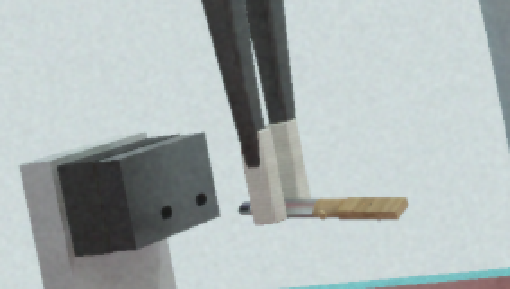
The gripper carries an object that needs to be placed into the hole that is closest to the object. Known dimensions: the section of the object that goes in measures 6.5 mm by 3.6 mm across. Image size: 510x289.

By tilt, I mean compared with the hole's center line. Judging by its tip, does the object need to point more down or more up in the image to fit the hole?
down
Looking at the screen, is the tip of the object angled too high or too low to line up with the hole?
Too high
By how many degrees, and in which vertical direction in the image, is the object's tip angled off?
5° up
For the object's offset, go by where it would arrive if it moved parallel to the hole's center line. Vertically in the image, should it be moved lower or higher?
Higher
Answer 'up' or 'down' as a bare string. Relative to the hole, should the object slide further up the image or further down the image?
up
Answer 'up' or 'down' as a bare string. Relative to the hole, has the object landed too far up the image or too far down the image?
down
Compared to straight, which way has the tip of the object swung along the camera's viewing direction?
Away from the camera
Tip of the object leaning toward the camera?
No
